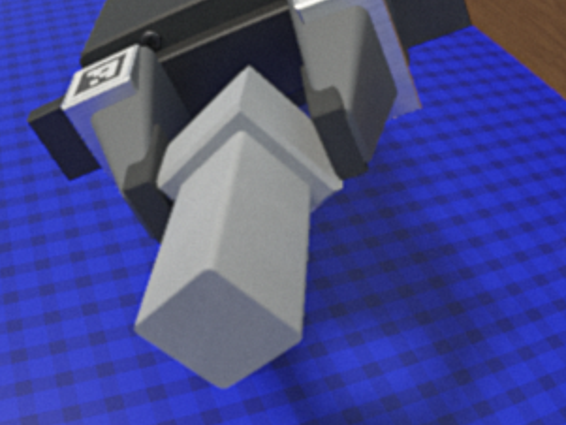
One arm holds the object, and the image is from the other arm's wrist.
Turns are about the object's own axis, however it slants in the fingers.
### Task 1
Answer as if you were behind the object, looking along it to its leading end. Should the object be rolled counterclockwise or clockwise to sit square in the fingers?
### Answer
Counterclockwise
